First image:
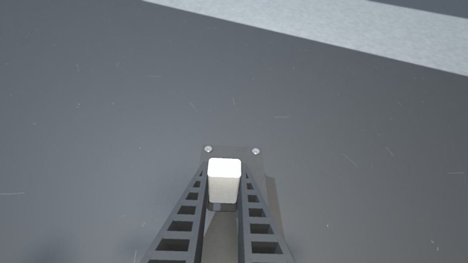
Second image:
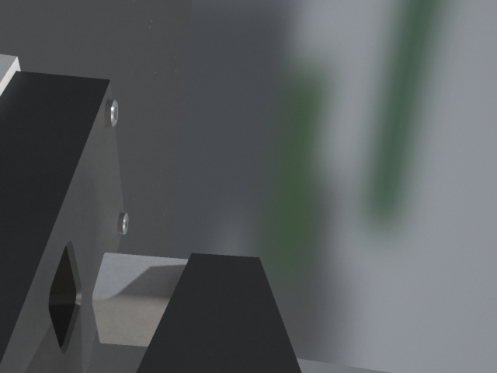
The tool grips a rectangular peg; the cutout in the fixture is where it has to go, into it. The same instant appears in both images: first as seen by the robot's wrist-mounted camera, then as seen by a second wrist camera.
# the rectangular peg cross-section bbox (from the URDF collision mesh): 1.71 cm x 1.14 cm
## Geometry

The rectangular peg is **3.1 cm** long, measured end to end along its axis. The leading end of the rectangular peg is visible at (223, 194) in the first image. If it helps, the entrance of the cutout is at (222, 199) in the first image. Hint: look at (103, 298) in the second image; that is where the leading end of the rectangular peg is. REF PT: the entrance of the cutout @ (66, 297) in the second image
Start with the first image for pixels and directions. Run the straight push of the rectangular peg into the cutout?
Yes. It's lined up and straight, so push it straight in.
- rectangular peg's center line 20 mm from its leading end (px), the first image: (224, 178)
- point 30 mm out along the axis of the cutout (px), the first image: (223, 175)
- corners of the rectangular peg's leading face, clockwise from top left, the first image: (210, 185), (236, 186), (236, 203), (208, 202)
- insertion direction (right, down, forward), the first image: [-0.06, 0.70, 0.71]
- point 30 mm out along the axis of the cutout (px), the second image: (219, 309)
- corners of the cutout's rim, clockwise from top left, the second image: (69, 238), (81, 296), (64, 355), (48, 299)
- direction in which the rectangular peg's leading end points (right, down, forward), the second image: [-1.00, -0.09, -0.04]
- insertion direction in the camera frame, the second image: [-1.00, -0.09, -0.04]
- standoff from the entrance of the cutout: 6.9 mm
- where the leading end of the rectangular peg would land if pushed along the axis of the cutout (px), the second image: (67, 295)
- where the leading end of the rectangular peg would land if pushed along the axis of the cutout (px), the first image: (222, 199)
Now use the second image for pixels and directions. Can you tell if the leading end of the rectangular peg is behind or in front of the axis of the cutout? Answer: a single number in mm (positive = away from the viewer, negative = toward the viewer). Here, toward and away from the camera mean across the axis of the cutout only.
0.5
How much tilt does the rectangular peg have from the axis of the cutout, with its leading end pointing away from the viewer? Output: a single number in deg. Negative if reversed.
0
